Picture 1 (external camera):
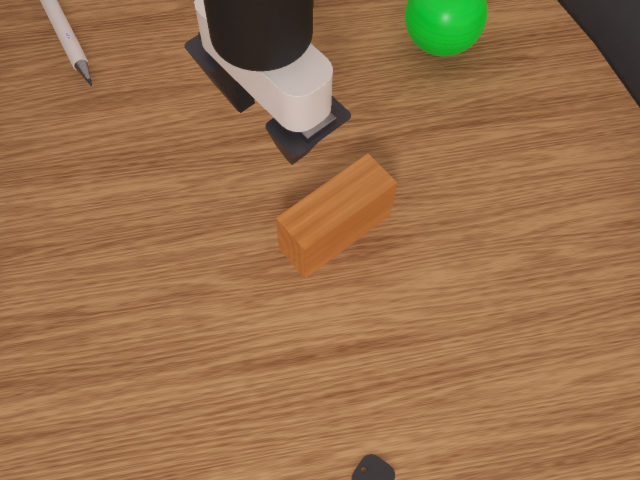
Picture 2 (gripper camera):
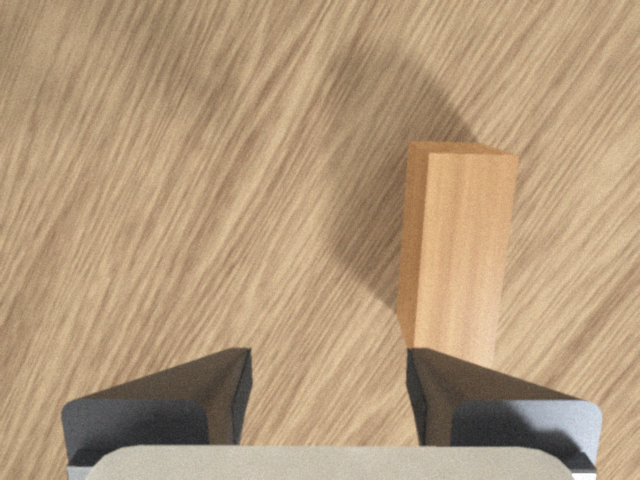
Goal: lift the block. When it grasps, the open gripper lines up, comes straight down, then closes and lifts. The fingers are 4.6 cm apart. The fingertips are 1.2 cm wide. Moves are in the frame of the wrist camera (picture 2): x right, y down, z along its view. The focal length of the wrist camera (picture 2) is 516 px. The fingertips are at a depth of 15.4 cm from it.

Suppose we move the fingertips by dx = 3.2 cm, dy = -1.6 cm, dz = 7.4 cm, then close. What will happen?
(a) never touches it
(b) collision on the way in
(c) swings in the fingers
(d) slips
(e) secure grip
b
